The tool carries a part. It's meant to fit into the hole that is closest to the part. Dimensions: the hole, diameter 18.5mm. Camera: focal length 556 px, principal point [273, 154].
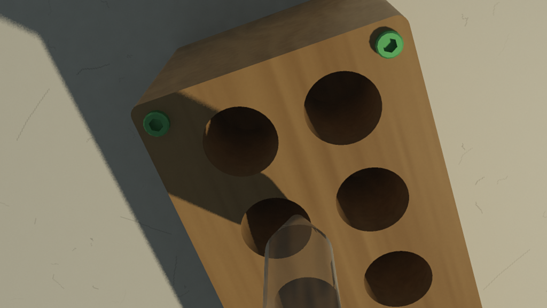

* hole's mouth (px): [276, 229]
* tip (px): [297, 221]
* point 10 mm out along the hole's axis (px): [275, 250]
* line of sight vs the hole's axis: 32°
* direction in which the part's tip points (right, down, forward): [0.01, -0.42, 0.91]
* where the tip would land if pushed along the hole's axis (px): [297, 220]

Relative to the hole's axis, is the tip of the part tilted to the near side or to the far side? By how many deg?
1° to the near side

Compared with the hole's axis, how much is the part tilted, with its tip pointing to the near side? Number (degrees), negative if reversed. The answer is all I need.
1

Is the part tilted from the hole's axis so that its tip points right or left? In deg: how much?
0°

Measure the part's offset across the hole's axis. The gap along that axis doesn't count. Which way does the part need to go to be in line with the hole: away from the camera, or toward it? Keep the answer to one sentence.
It needs to go away from the camera.
